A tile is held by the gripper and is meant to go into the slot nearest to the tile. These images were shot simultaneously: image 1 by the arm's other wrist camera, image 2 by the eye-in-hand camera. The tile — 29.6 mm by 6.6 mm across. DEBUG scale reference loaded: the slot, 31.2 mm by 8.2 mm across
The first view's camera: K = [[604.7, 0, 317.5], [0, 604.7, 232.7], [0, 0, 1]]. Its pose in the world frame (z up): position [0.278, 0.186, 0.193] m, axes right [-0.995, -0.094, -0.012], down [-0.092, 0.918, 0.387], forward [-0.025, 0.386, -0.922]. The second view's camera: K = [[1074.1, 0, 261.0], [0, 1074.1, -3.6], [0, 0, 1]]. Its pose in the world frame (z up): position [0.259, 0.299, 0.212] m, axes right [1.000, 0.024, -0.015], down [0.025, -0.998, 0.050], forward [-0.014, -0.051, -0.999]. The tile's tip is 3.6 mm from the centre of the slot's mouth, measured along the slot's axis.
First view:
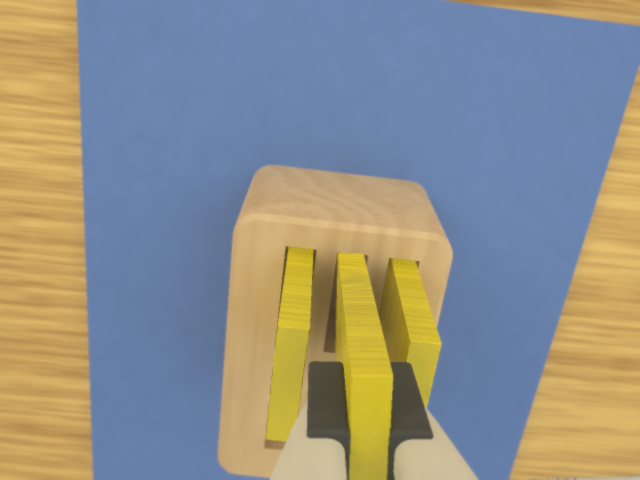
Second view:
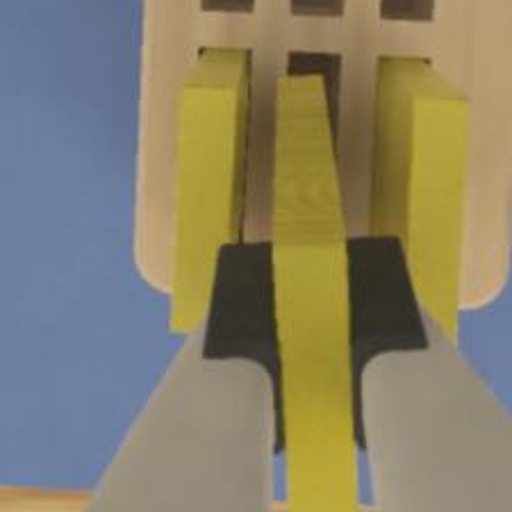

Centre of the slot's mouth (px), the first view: (344, 305)
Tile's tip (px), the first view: (348, 305)
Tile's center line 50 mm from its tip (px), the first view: (362, 410)
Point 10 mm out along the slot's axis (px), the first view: (346, 324)
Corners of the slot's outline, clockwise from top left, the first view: (337, 251), (368, 255), (351, 355), (323, 351)
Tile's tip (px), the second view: (305, 171)
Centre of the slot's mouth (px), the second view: (309, 153)
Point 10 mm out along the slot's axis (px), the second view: (311, 167)
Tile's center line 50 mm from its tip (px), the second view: (313, 329)
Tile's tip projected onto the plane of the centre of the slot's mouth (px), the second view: (304, 166)
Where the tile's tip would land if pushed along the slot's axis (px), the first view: (348, 299)
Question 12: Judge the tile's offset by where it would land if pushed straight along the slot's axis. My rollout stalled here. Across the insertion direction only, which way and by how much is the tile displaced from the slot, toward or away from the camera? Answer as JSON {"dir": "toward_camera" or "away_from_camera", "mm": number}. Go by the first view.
{"dir": "toward_camera", "mm": 2}
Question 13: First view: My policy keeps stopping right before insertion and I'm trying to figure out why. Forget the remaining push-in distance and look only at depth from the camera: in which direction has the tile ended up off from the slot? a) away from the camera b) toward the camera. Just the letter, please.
b
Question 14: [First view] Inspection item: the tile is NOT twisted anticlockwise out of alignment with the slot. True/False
False
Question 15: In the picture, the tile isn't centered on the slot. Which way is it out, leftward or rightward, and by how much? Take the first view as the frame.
Rightward, 1 mm
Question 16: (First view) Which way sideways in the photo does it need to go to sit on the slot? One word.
left
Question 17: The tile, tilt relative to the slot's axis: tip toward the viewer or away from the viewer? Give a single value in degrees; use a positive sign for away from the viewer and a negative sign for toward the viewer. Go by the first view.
7
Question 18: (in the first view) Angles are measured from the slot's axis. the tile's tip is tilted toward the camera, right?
no
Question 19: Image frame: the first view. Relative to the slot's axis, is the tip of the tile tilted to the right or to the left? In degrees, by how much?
Left, 1°
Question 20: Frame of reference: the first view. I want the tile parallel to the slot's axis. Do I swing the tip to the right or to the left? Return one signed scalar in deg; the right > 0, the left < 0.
1
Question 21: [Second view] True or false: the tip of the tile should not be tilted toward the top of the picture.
True
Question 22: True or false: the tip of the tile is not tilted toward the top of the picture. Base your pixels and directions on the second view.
False
